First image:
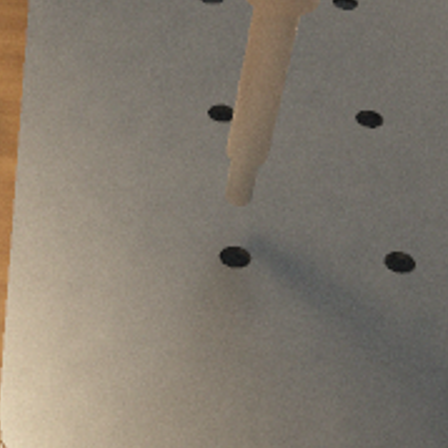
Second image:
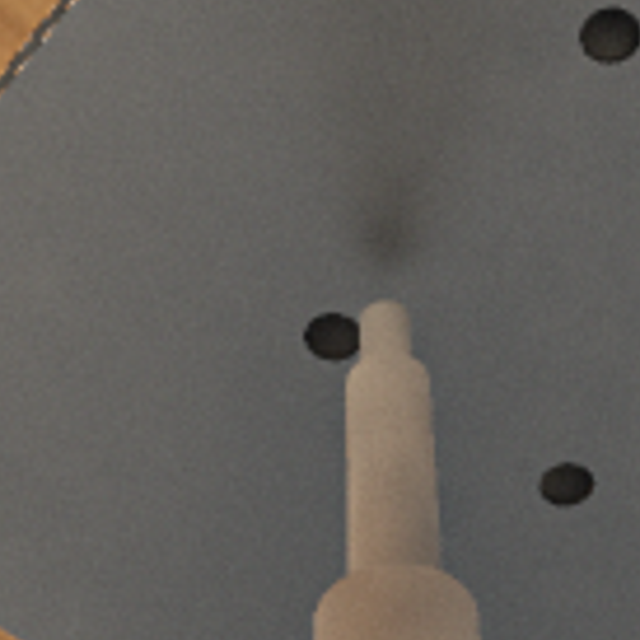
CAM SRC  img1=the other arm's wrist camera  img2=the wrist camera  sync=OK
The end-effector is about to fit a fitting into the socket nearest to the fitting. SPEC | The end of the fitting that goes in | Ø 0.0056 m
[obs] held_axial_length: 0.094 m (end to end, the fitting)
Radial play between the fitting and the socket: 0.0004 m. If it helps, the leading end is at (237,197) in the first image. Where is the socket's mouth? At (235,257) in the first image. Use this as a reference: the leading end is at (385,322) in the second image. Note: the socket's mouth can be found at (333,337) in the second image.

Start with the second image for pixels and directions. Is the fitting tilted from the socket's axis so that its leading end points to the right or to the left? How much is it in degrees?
Left, 2 degrees
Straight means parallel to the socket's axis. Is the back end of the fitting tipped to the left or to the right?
right
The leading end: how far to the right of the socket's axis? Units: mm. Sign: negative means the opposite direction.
5
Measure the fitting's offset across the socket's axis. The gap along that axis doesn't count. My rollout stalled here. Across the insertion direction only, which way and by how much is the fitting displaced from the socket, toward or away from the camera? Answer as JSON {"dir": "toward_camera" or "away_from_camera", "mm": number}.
{"dir": "toward_camera", "mm": 7}
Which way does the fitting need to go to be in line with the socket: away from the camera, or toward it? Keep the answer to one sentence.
It needs to go away from the camera.
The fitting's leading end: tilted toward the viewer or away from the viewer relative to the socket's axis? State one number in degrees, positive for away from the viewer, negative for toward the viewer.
-2
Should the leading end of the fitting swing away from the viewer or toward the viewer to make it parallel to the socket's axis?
Away
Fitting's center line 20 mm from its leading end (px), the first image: (255,115)
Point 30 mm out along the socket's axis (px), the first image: (254,136)
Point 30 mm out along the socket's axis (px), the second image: (322,504)
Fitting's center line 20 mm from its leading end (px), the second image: (390,438)
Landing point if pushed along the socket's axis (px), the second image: (386,283)
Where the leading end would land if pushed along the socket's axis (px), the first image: (233,226)
